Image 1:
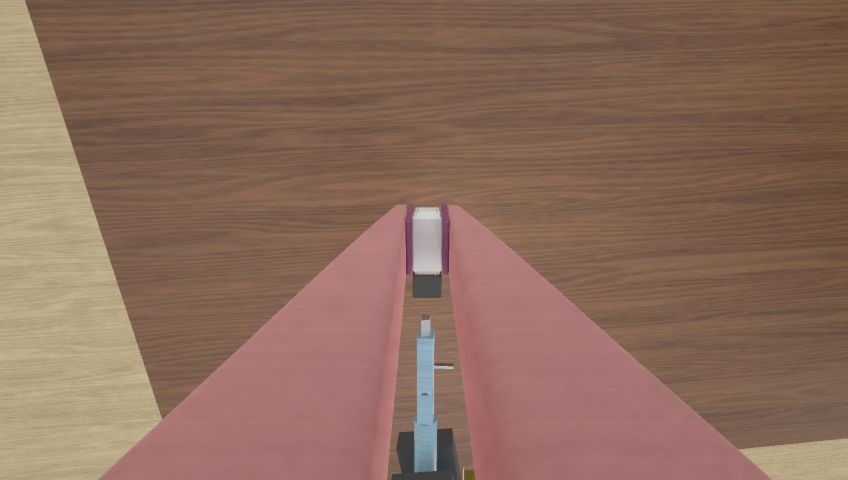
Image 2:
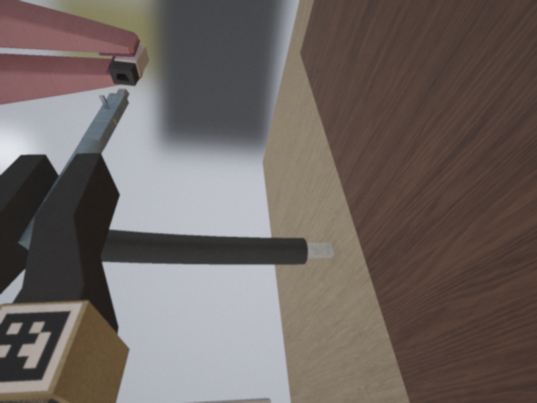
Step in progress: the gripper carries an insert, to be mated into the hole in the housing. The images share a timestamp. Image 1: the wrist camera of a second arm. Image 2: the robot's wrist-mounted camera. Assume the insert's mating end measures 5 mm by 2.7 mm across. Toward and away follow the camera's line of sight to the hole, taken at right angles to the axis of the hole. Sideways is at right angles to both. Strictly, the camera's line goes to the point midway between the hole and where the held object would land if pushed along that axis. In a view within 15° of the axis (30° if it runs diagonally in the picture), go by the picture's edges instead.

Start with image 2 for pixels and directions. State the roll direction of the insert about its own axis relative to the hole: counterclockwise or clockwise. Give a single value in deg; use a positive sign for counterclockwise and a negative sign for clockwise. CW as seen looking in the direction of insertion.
4
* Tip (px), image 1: (425, 317)
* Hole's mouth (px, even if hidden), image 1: (427, 291)
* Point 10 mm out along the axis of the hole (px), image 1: (427, 323)
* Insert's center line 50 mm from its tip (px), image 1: (425, 458)
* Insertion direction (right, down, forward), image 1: [0.00, -0.97, -0.23]
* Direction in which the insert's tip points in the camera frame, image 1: [0.00, -0.97, -0.23]
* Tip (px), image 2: (123, 91)
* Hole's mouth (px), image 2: (122, 77)
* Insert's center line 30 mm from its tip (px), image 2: (97, 136)
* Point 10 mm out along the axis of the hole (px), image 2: (114, 89)
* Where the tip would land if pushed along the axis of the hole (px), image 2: (130, 78)
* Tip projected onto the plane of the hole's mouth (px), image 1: (425, 287)
